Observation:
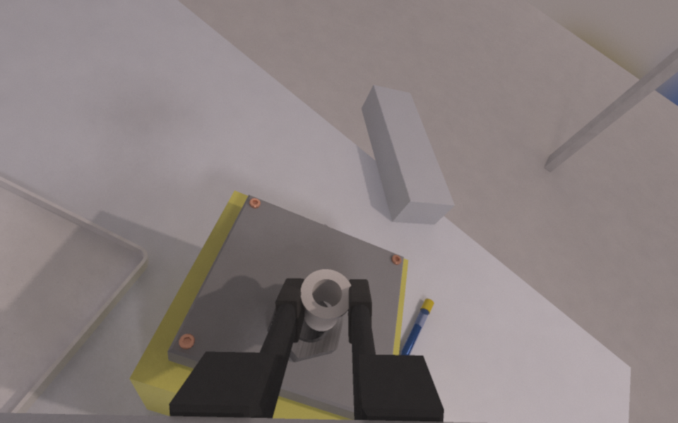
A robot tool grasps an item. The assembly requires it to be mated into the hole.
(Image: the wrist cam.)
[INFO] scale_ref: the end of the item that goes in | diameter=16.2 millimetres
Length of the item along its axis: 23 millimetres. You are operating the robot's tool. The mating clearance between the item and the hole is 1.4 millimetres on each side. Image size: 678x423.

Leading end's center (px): (321, 313)
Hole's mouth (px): (309, 318)
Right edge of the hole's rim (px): (328, 320)
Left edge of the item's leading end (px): (303, 312)
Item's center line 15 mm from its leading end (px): (324, 300)
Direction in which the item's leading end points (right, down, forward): [-0.15, 0.60, 0.79]
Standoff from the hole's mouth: 3.9 mm
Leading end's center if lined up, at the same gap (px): (312, 315)
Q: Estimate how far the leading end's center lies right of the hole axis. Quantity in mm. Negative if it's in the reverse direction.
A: 4.3
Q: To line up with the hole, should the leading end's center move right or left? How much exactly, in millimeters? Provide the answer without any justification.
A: 4.3 mm left
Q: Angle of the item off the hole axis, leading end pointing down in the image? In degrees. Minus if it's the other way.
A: 2
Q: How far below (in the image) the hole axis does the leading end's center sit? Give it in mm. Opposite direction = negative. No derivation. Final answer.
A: -1.4
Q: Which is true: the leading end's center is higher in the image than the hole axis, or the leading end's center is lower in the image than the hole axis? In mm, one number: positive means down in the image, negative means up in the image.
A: -1.4
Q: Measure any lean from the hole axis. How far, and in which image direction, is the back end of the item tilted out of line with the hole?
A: 12° to the left
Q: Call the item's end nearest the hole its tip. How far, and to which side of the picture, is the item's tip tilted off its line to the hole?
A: 12° to the right
